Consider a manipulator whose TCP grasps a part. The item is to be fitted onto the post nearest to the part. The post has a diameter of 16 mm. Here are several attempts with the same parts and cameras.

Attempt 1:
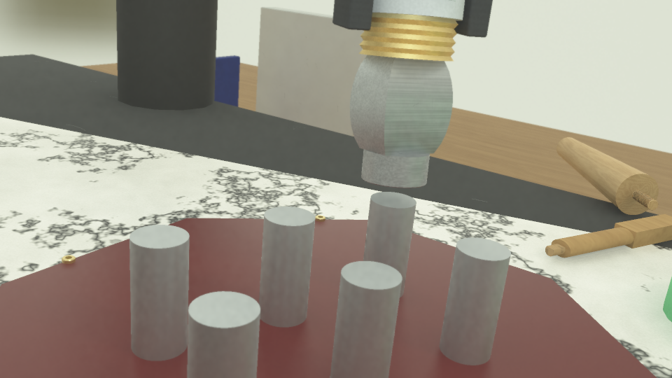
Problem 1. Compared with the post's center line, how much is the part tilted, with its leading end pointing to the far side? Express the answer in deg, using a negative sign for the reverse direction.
-6
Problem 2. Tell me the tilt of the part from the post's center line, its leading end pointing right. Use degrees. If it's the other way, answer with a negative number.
2
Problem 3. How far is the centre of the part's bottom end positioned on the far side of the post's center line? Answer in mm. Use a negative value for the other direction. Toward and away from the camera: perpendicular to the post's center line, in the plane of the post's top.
1.7
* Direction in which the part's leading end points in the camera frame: [-0.08, 0.97, 0.23]

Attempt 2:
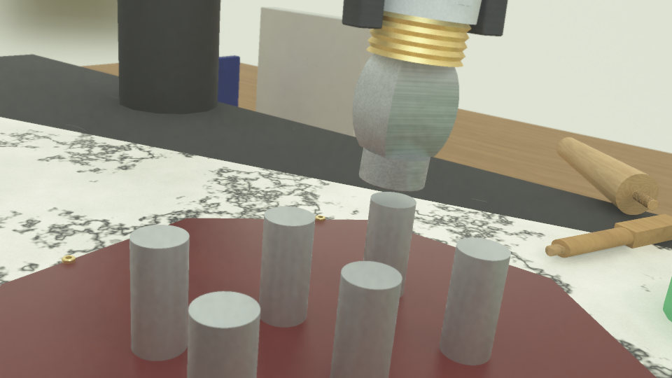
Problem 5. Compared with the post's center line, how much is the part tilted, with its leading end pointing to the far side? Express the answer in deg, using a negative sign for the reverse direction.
-2
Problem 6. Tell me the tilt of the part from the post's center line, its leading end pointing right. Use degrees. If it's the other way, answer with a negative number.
-3
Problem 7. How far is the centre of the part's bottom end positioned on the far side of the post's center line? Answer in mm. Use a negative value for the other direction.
-1.7
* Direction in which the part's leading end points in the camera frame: [-0.15, 0.94, 0.31]

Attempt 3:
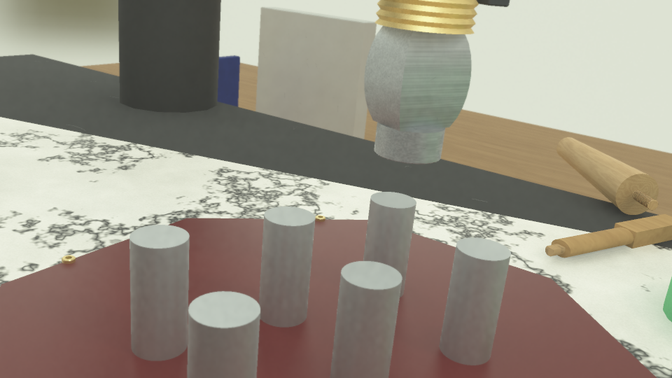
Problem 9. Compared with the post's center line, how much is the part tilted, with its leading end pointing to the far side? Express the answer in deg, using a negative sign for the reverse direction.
0
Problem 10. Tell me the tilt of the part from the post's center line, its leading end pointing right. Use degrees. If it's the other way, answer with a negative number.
0
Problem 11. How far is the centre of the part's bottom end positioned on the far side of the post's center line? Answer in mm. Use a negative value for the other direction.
0.5
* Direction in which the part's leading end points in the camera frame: [-0.09, 0.94, 0.33]

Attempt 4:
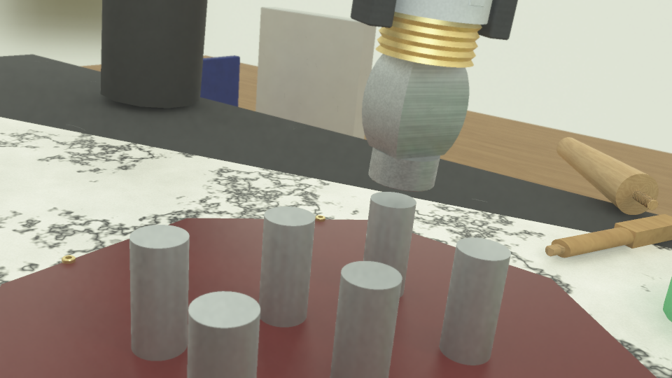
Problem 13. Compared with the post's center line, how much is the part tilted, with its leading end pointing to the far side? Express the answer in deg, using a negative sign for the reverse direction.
1
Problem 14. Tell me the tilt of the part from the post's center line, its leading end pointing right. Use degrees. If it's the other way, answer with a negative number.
-3
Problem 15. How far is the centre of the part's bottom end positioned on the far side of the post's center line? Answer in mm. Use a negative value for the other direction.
-1.3
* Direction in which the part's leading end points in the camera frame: [-0.14, 0.93, 0.35]

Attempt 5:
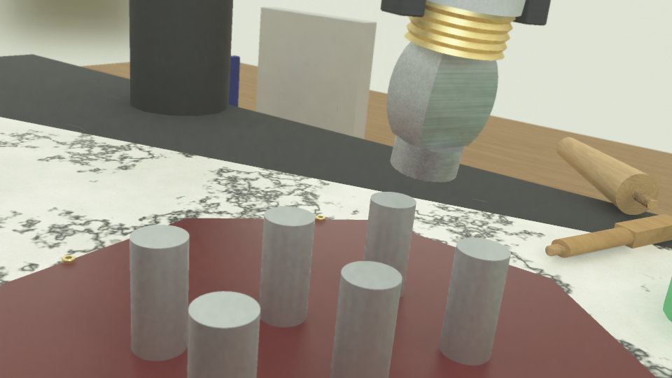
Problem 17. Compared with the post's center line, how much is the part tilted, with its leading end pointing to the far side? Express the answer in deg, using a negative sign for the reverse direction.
5
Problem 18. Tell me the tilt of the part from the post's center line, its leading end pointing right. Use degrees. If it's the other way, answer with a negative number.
-6
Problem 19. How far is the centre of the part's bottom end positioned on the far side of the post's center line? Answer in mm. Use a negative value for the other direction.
-1.3
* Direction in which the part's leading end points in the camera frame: [-0.17, 0.89, 0.42]

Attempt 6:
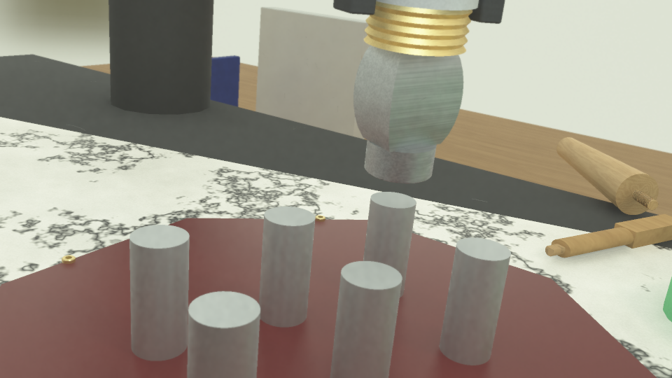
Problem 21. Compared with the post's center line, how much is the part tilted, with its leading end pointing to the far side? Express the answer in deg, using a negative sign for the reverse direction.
5
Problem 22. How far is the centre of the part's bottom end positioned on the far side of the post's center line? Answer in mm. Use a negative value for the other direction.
-4.7
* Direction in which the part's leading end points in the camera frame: [-0.08, 0.91, 0.41]
